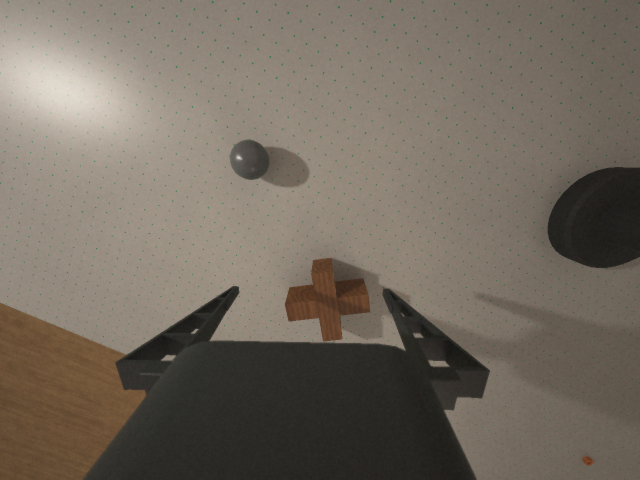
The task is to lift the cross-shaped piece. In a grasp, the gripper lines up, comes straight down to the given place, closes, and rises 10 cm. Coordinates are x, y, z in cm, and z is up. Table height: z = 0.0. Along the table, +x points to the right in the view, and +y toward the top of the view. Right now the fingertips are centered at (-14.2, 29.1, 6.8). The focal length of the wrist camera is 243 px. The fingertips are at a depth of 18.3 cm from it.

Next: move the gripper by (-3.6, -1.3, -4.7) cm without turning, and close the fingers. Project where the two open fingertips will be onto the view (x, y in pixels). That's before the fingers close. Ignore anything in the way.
(219, 276) and (332, 278)

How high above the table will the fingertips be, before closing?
2.1 cm

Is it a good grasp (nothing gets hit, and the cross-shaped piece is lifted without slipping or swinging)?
No.
